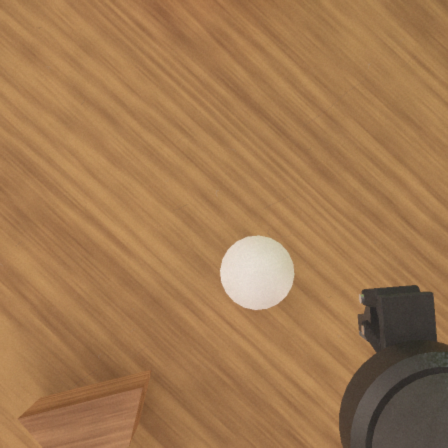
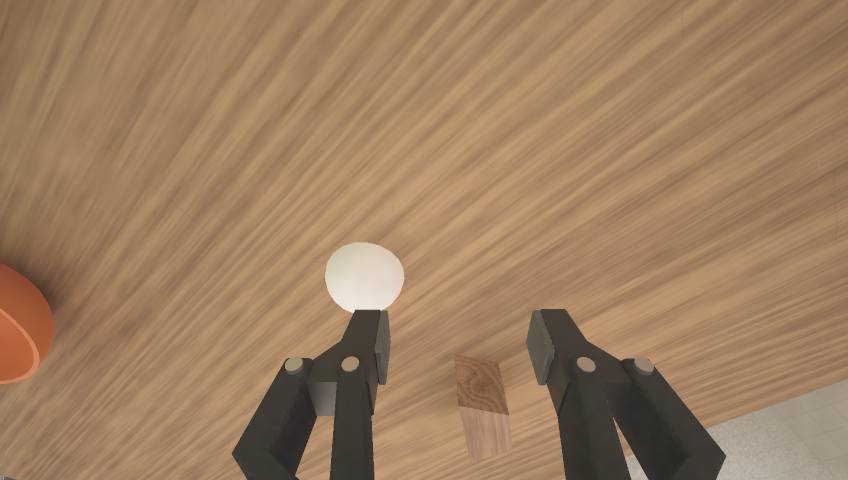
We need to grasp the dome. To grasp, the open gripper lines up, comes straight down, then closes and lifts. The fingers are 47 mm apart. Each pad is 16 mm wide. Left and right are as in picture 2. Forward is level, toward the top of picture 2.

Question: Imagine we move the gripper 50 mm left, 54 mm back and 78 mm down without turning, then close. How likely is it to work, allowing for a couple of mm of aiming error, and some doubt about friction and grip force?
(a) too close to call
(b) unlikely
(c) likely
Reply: b

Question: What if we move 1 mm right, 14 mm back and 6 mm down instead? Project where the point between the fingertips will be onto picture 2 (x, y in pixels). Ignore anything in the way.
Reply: (458, 339)

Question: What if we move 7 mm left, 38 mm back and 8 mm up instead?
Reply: (435, 414)

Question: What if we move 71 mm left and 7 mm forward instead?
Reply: (243, 309)
